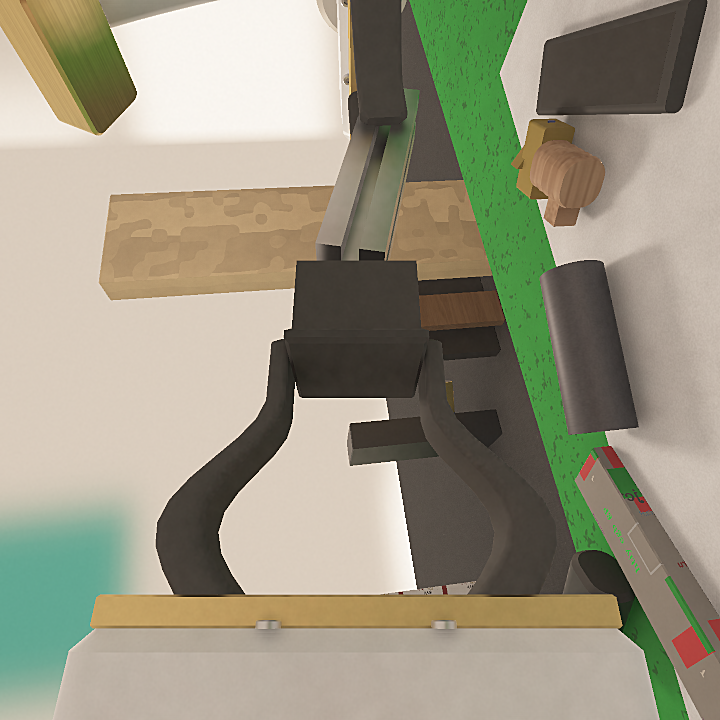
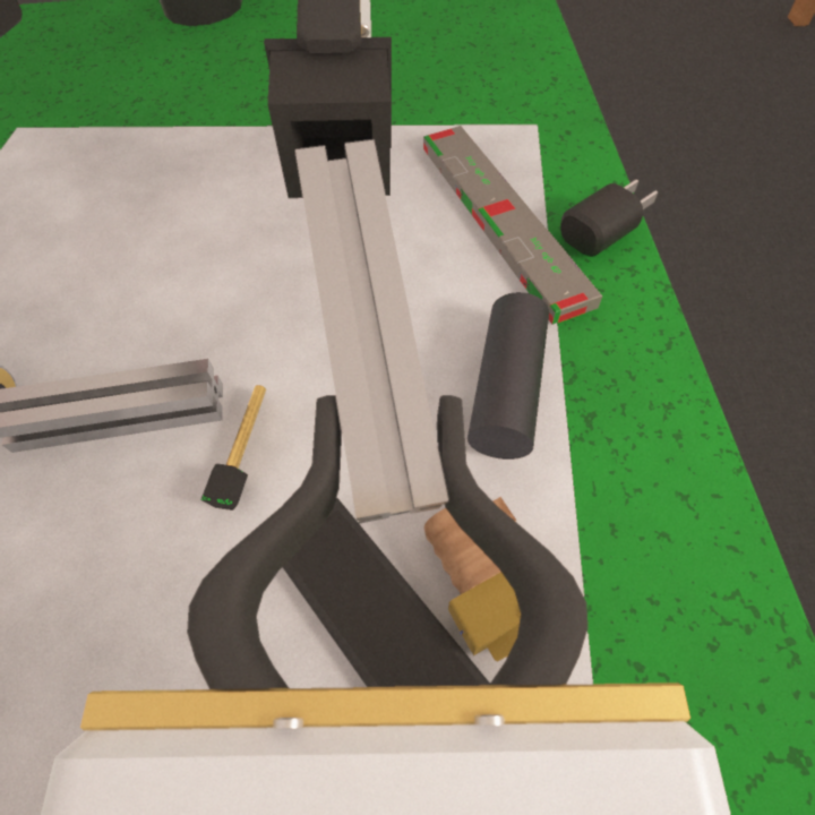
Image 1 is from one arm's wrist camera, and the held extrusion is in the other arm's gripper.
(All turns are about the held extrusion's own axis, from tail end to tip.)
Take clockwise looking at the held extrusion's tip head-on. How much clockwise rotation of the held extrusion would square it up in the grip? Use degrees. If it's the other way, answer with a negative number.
1
